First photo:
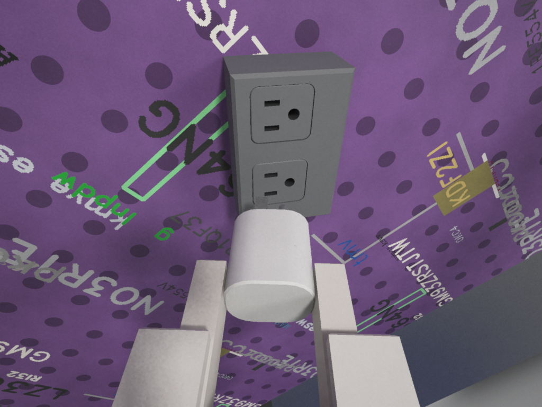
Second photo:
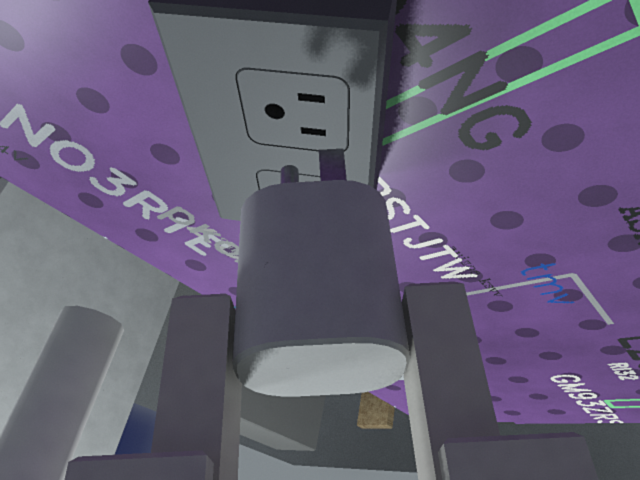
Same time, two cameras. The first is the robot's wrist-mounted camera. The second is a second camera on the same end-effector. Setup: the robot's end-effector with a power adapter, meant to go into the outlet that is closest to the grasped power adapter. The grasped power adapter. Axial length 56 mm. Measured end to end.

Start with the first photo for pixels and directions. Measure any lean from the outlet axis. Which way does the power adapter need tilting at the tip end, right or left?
Left
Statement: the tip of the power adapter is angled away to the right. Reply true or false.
true
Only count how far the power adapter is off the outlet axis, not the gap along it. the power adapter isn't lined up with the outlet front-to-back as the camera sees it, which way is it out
forward, toward the camera
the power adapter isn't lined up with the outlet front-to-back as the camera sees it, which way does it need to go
back, away from the camera
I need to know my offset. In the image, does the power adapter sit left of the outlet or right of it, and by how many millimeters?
Left of it, 8.4 mm
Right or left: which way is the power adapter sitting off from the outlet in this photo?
left
